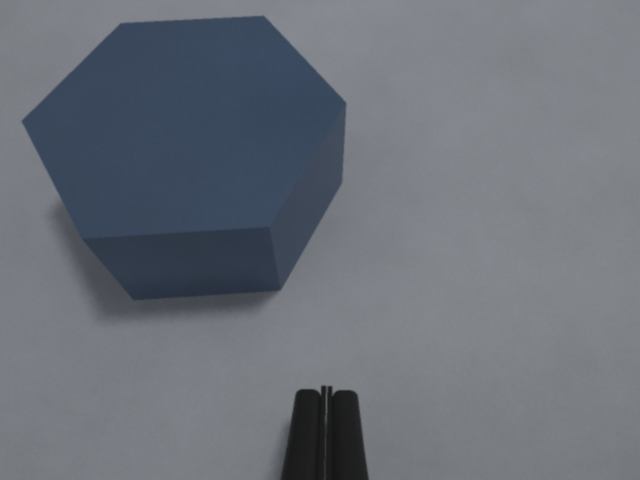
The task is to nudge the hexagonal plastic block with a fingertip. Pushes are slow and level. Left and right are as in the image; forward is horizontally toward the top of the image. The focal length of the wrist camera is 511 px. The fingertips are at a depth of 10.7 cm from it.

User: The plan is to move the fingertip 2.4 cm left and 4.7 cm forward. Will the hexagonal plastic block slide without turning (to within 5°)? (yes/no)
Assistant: yes

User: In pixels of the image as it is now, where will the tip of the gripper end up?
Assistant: [230, 225]

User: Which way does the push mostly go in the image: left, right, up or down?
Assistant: up

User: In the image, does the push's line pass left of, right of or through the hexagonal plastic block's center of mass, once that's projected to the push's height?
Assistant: Through it
